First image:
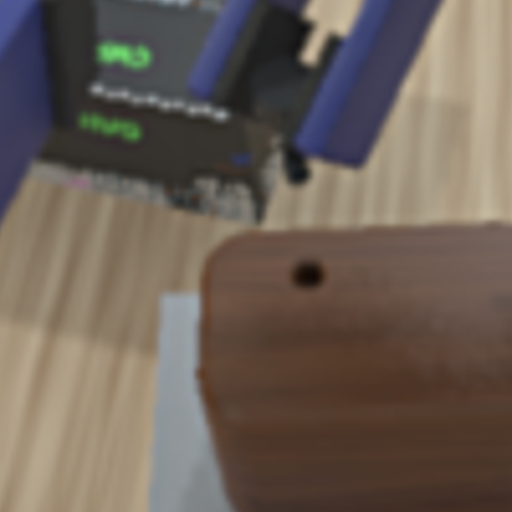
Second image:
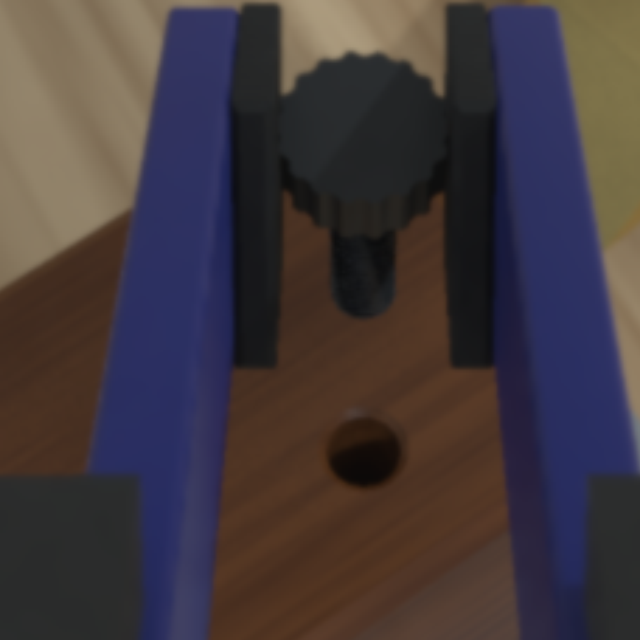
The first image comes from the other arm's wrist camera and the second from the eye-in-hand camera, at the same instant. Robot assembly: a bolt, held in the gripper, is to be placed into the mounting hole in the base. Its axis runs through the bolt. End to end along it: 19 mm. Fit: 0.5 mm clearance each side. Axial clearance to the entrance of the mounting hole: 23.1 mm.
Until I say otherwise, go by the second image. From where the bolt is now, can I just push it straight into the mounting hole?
Yes. It's lined up and straight, so push it straight in.
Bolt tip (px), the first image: [297, 176]
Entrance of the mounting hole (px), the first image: [308, 273]
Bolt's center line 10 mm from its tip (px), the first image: [291, 130]
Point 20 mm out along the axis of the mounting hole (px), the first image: [298, 191]
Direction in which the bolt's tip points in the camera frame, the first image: [0.01, 0.75, 0.66]
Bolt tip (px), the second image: [363, 291]
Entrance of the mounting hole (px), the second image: [363, 448]
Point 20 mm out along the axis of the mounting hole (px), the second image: [363, 311]
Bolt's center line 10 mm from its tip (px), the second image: [363, 209]
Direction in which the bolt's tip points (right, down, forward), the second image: [0.00, 0.56, 0.83]
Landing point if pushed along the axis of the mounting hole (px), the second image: [363, 451]
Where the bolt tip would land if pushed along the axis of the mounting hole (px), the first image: [309, 272]
